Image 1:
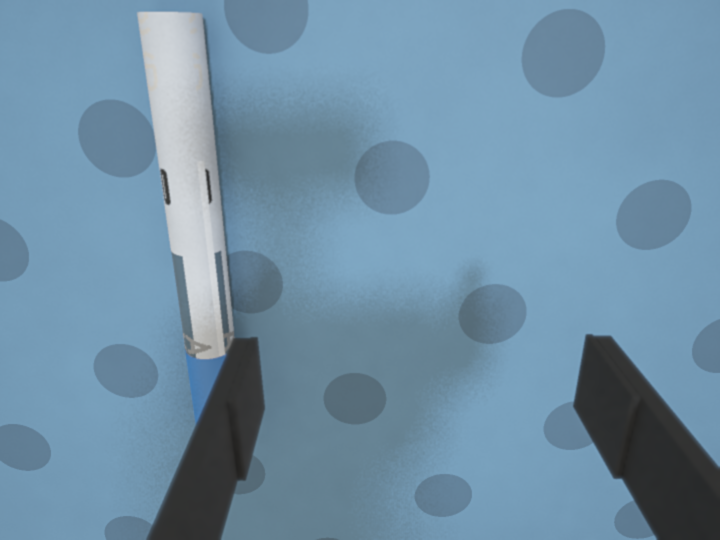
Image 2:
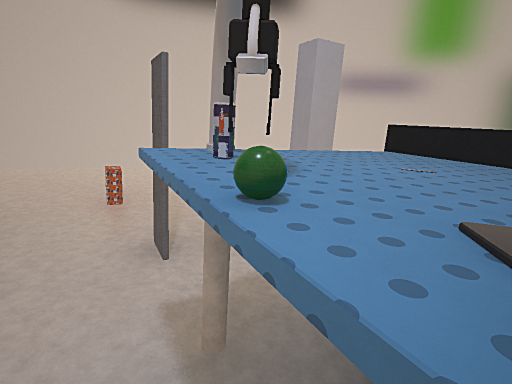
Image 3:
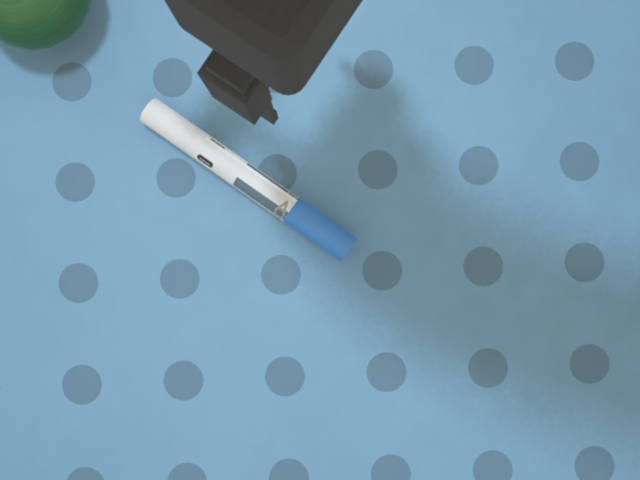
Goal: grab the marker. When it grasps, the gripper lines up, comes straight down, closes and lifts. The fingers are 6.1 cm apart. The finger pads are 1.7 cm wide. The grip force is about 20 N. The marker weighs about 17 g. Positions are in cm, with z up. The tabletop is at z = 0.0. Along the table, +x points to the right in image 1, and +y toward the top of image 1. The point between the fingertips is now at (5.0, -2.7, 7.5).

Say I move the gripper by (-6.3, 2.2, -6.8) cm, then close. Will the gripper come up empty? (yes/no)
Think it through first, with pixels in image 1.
Open fingertips: (84, 176) and (291, 173)
Their height above the table: 0.6 cm
Way in: clear.
The fingers overlap it by 1.0 cm from their tips.
Width at the pads: 1.5 cm
Once gripped, the pads press on it head-on.
Weight: about 17 g
Center of mass: (200, 263), 2.7 cm horizontally from the middle of where it's gripped
The pads can hold that.
Answer: no

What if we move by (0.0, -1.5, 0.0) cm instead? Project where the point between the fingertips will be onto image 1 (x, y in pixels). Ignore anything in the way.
(416, 434)

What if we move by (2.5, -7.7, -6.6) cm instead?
(461, 448)

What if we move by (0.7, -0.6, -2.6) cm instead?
(437, 330)

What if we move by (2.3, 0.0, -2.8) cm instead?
(505, 304)
